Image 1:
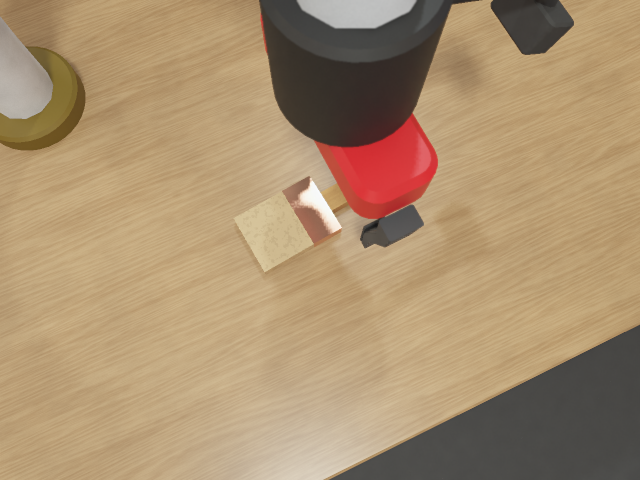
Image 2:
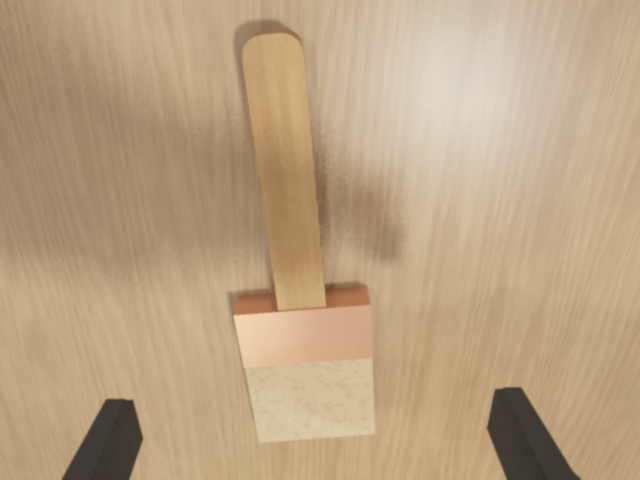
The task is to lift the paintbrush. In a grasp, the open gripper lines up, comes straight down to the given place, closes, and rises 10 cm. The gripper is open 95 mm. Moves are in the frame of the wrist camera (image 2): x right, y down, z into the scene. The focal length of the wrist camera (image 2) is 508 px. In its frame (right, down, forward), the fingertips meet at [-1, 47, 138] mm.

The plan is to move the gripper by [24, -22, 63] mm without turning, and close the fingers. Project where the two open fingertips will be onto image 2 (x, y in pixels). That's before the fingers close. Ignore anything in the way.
[256, 306] and [496, 300]

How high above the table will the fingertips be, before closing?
4 mm

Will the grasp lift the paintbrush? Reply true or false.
false

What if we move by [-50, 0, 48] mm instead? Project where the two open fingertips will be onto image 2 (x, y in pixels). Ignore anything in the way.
[48, 371] and [309, 364]

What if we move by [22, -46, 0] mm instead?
[219, 246] and [569, 237]

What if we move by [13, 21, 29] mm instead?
[208, 452] and [499, 443]
